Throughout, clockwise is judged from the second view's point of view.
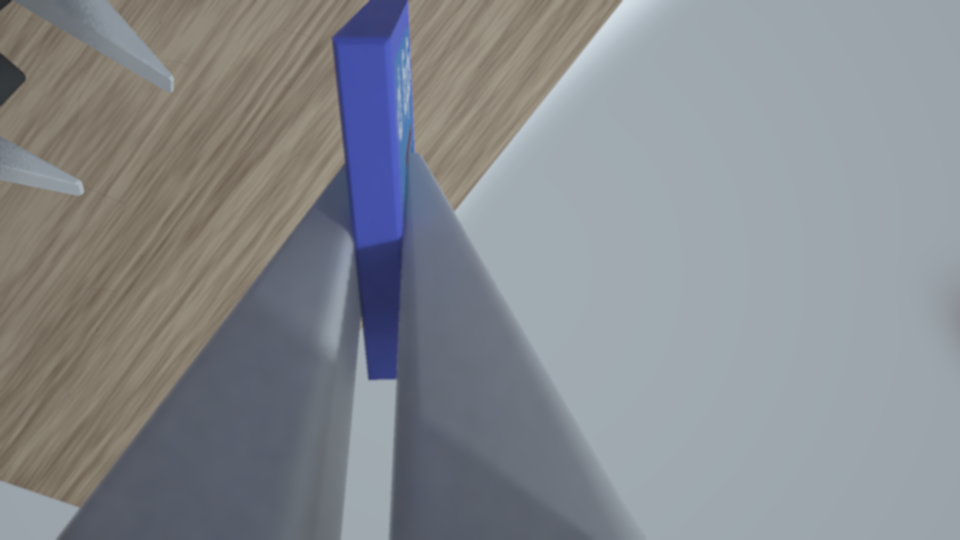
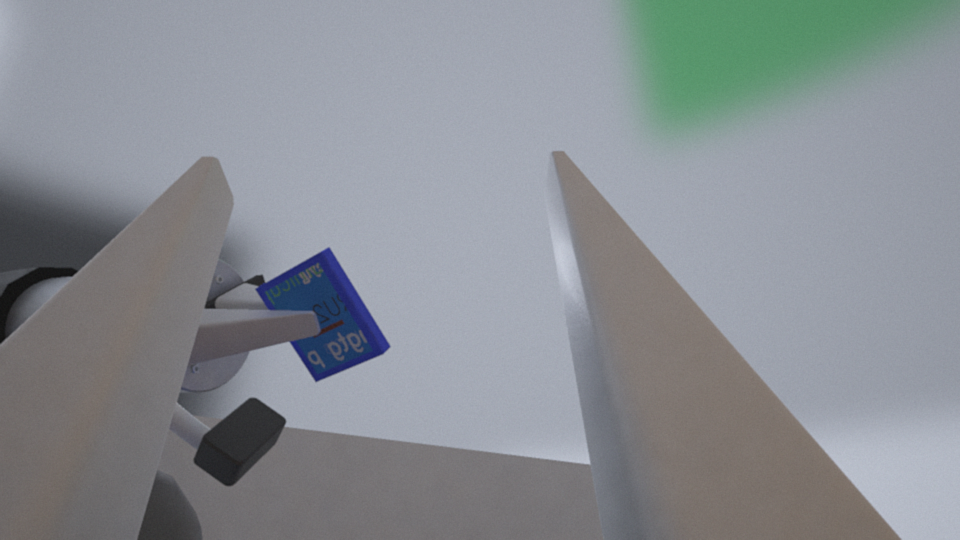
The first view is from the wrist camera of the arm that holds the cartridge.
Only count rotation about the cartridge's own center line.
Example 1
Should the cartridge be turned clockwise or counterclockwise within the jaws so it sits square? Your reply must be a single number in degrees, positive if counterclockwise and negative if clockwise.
-1
